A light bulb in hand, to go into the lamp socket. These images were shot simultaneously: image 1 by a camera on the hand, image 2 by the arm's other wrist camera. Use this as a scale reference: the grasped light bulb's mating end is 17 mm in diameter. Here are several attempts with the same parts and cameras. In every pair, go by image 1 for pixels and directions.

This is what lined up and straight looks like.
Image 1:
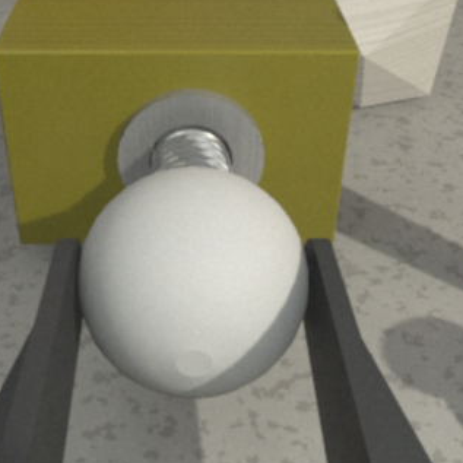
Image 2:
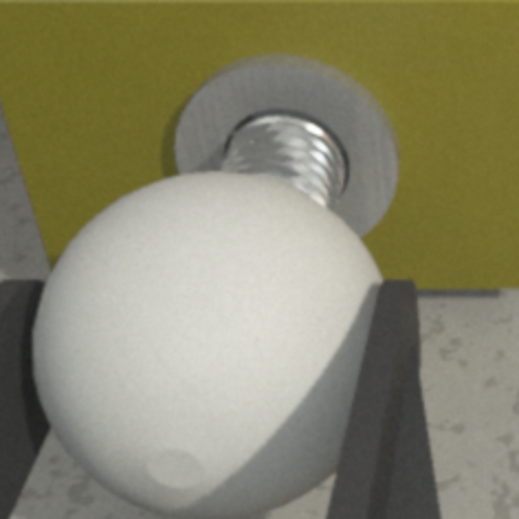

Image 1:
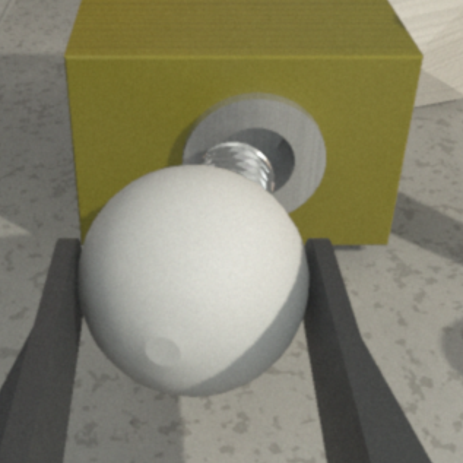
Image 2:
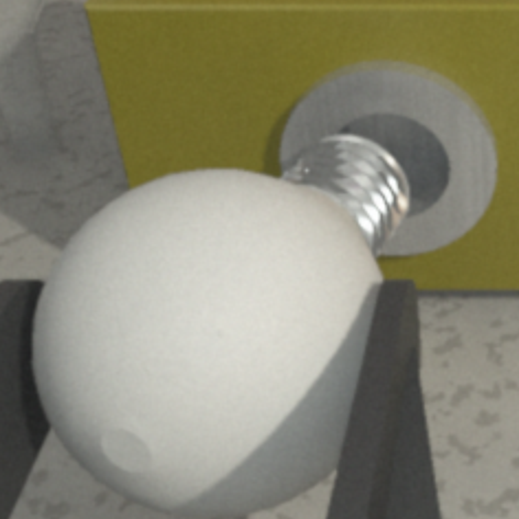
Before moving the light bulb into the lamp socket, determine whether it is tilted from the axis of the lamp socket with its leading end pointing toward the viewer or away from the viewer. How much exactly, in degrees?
7 deg away

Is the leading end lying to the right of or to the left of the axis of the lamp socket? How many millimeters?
4.1 mm left

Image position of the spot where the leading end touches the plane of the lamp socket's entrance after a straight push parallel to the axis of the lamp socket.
[235, 165]

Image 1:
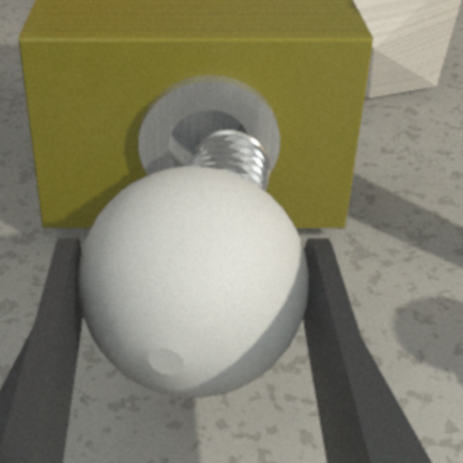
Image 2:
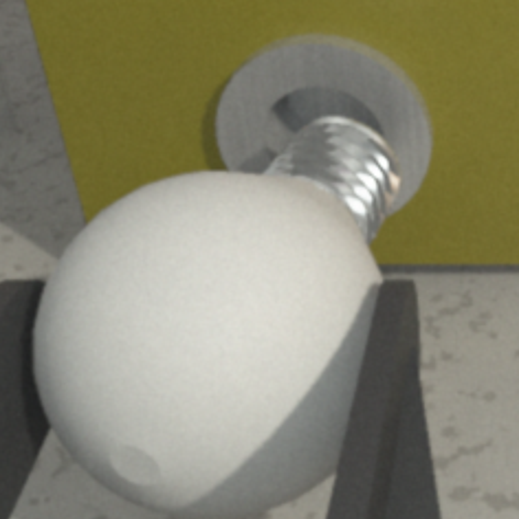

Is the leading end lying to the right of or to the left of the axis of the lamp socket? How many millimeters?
4.6 mm right

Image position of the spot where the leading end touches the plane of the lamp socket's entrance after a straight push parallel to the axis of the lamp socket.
[230, 144]
